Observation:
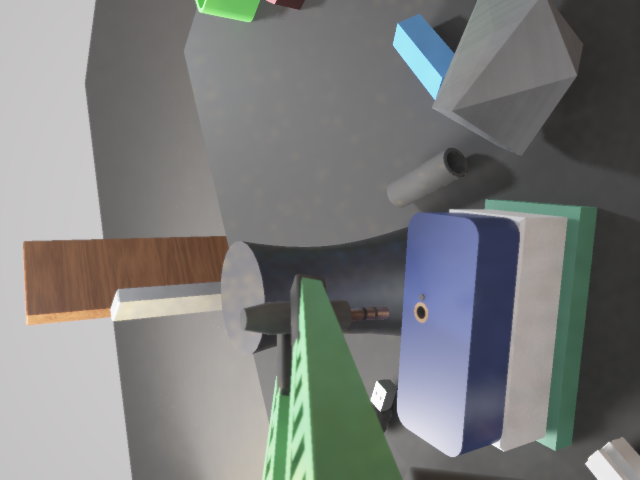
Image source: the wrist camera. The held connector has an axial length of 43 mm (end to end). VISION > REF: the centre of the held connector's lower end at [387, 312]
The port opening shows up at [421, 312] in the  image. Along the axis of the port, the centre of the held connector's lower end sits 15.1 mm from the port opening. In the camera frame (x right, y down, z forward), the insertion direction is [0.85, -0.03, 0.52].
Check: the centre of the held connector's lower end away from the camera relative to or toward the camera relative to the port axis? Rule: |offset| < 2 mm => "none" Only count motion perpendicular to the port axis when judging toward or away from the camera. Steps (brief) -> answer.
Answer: Tip at [387, 312], port at [421, 312]
Gap along the axis ≈ 15.1 mm
Pushed straight in, it lands at [427, 307]
Its miss has a component of 6.7 px toward the camera
Scale that way ≈ 2.21 px/mm
Offset = 6.7 / 2.21 = 3.0 mm
Answer: toward
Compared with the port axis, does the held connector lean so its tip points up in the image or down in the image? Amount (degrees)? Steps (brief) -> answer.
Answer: Tip at [387, 312]
30 mm back along its center line: [290, 317]
If it were straight, that would be at [294, 324]
The difference has a component of 7.9 px up in the image
At about 3.92 px/mm, that's 7.9 / 3.92 = 2.0 mm
Its tail end leans asin(2.0 / 30) = 4° that way, so its tip points down in the image
Answer: down, 4 deg
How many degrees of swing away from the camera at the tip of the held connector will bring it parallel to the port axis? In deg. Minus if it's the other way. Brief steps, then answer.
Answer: If it were straight, the held connector would be seen about 53° from end-on
It's seen about 57° from end-on
Its tail end leans 57 - 53 = 4° away from the camera, so its tip points toward the camera
Answer: 4
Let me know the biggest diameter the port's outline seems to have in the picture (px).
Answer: 13 px
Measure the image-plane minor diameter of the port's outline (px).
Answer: 9 px
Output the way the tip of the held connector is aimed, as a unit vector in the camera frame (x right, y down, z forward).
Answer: [0.89, 0.02, 0.45]
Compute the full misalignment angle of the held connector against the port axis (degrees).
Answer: 5 deg
